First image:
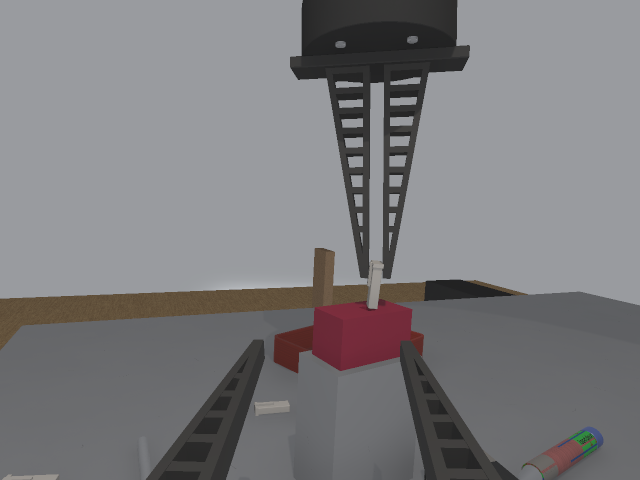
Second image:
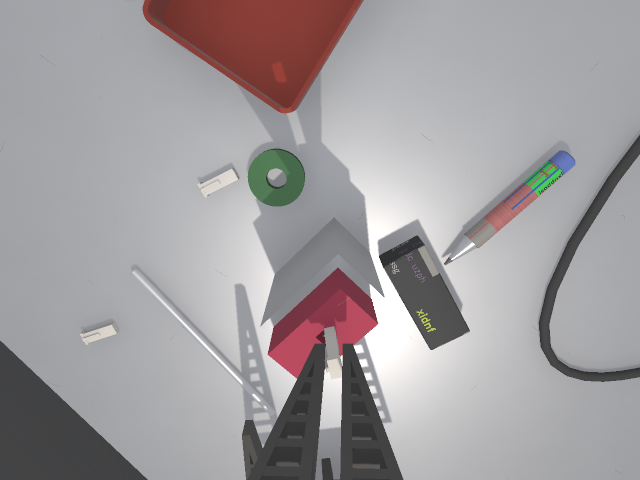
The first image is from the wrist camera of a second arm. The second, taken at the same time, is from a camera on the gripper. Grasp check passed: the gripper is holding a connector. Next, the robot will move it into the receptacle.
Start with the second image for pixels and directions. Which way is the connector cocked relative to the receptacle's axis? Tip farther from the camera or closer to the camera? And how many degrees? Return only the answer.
3 degrees closer
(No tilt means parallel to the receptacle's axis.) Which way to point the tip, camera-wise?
Away from the camera.
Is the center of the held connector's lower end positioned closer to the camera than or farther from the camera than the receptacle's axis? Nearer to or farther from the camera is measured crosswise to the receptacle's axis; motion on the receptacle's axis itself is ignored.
closer
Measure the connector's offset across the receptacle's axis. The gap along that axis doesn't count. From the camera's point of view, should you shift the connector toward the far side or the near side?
The far side
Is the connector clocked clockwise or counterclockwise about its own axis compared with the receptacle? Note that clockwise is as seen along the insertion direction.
clockwise
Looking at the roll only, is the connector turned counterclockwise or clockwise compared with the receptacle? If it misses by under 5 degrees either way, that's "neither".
clockwise
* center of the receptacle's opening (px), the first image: (367, 308)
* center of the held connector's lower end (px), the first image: (371, 306)
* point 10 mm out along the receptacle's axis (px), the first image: (368, 290)
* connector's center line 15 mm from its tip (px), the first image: (375, 279)
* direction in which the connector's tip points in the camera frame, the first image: [-0.10, 0.98, 0.15]
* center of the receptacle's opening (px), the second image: (326, 339)
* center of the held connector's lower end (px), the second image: (330, 334)
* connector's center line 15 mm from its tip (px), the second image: (333, 354)
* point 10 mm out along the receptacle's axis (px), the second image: (326, 351)
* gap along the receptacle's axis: 0.5 mm
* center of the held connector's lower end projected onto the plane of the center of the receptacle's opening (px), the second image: (330, 333)
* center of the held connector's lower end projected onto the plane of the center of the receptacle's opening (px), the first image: (371, 307)
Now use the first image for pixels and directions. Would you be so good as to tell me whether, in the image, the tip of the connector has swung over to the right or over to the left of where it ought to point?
It has swung 3° over to the left.
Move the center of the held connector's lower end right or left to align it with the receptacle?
left
